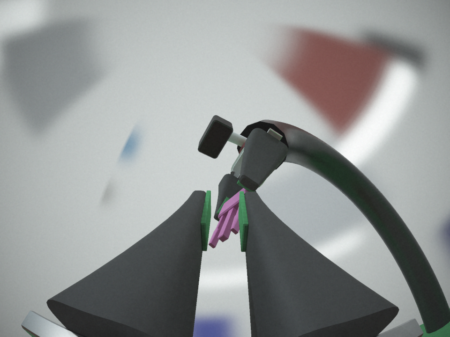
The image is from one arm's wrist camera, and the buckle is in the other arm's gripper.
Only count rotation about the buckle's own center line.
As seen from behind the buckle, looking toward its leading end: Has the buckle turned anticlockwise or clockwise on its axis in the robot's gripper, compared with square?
Anticlockwise
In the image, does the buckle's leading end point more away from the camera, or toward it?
Toward
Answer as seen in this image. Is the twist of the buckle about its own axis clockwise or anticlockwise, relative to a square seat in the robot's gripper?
Clockwise
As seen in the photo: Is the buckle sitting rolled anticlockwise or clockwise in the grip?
Clockwise
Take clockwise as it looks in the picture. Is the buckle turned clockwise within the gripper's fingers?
Yes
